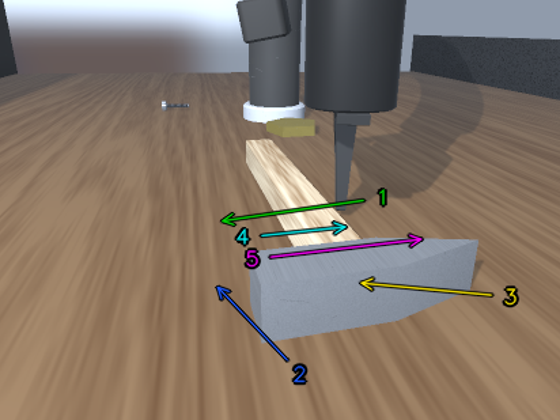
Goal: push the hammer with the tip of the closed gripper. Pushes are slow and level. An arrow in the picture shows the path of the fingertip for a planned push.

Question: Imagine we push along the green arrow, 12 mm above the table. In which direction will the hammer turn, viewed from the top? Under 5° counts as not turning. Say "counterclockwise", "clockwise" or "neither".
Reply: counterclockwise
